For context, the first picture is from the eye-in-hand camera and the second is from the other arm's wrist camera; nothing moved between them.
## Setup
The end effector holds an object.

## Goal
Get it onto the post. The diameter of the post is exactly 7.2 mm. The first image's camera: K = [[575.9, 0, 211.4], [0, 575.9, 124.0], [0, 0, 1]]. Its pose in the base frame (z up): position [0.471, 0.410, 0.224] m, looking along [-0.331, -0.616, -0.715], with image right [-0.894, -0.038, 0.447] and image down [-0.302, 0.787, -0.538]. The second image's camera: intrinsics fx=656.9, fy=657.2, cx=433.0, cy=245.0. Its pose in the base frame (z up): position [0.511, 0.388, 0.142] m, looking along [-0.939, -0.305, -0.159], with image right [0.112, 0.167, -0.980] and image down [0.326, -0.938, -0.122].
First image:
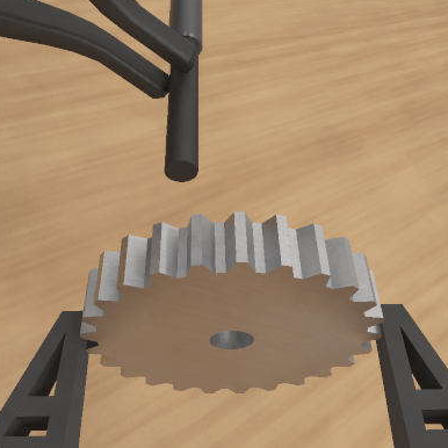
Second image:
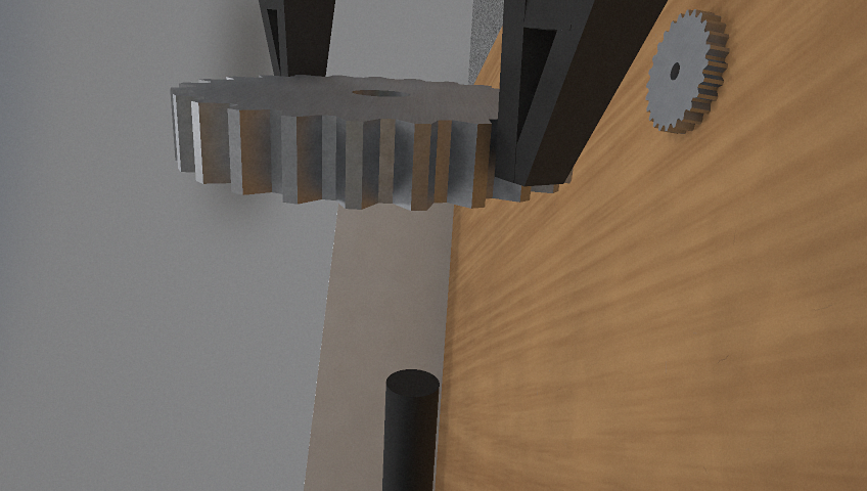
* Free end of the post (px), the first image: (181, 171)
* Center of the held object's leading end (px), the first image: (229, 294)
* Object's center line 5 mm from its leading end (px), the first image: (230, 321)
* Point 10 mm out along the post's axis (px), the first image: (180, 210)
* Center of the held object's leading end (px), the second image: (379, 158)
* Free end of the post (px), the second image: (412, 382)
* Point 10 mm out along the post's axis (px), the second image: (416, 314)
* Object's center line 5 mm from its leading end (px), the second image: (380, 119)
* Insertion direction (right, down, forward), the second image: [-0.05, 0.95, 0.32]
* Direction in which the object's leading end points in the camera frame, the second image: [-0.05, 0.95, 0.32]
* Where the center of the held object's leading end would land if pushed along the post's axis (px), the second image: (373, 354)
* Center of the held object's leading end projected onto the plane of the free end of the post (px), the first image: (225, 168)
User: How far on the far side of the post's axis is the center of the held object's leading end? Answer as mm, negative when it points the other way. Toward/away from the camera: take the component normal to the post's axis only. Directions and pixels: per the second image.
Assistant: 7.5
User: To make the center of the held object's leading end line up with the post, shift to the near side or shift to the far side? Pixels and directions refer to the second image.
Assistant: Near side
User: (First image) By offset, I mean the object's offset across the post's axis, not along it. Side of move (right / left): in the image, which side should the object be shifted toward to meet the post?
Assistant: Left
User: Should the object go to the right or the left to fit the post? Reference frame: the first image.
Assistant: It should go to the left.
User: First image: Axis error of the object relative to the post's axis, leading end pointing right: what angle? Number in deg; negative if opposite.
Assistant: 0
